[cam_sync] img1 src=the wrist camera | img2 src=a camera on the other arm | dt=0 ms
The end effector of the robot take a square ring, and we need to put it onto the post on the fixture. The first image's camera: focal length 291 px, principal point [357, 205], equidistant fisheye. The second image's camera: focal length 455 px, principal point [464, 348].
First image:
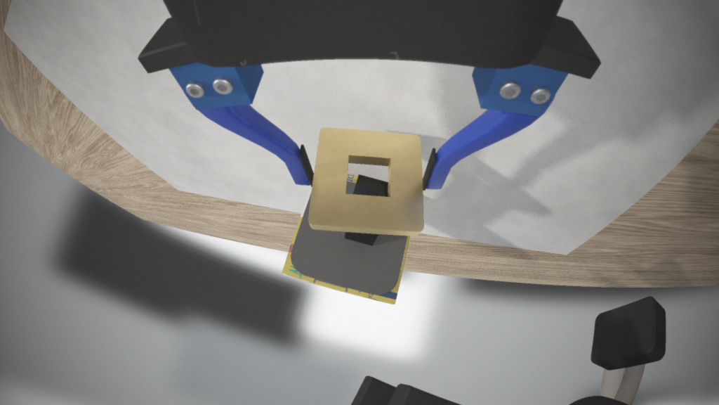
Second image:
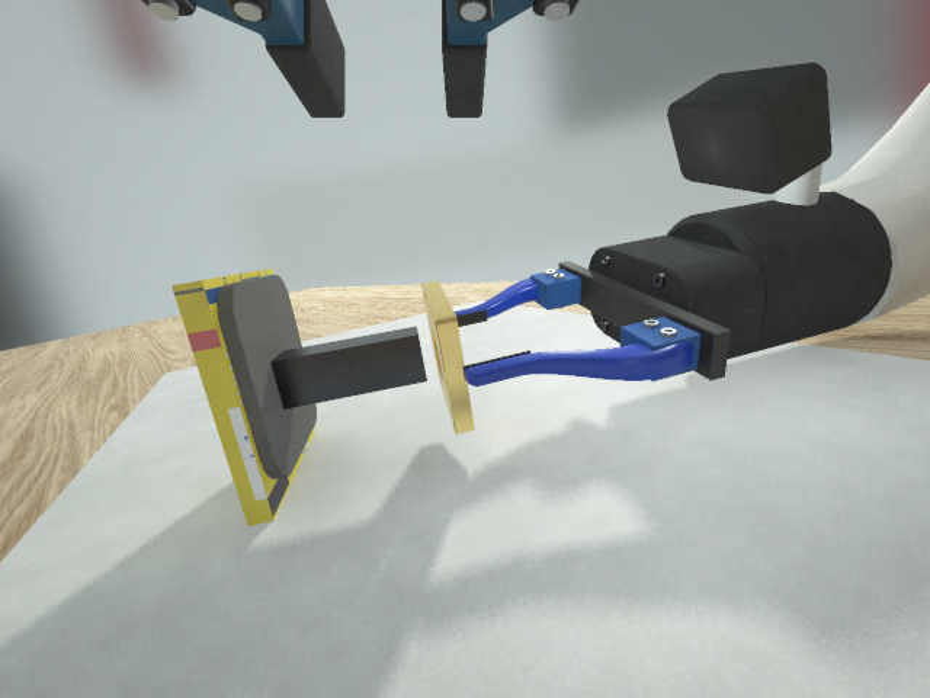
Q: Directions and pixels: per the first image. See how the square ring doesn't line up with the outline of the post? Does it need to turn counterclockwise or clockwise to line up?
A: clockwise

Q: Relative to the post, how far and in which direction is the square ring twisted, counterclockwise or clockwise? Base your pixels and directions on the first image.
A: It's twisted 11° counterclockwise.

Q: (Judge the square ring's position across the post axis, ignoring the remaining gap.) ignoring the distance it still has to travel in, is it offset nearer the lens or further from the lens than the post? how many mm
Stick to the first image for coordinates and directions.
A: further from the lens, 3 mm

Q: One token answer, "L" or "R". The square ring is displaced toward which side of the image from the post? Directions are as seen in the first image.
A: L

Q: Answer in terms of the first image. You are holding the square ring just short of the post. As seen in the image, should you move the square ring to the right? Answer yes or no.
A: Yes
